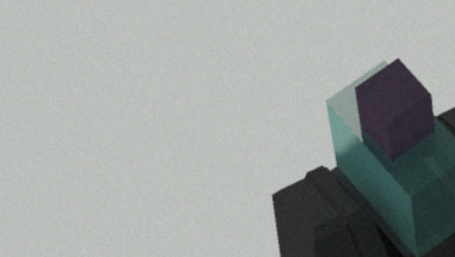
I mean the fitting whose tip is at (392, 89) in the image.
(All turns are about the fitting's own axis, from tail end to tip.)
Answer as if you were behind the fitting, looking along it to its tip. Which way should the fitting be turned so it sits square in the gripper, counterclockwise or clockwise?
counterclockwise
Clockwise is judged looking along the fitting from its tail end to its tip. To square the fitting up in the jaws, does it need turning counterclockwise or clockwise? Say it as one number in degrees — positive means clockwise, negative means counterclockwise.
-10
